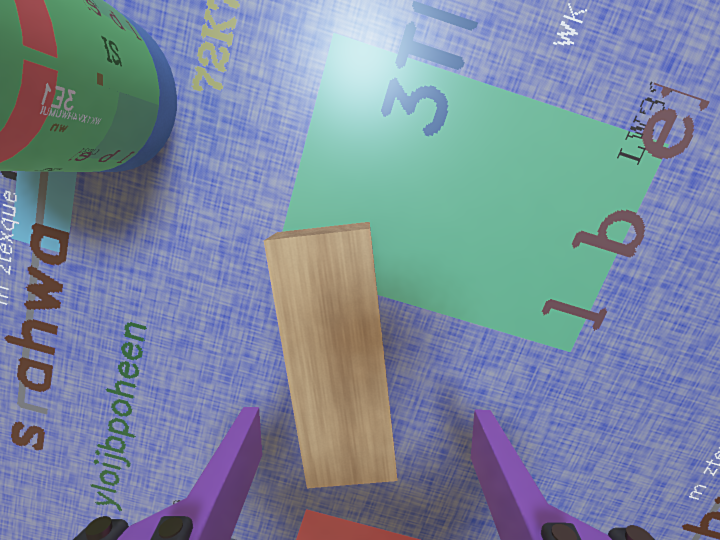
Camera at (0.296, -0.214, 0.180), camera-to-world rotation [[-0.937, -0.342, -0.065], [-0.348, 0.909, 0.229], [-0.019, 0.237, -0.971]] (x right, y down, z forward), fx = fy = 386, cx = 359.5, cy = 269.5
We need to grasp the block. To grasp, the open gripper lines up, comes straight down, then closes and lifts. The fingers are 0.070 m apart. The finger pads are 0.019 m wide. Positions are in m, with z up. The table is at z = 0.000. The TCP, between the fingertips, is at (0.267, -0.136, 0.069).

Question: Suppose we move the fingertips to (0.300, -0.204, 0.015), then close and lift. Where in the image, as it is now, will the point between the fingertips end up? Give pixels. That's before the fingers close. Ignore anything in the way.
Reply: (349, 194)

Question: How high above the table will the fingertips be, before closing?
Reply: 0.015 m

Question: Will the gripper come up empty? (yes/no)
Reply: yes
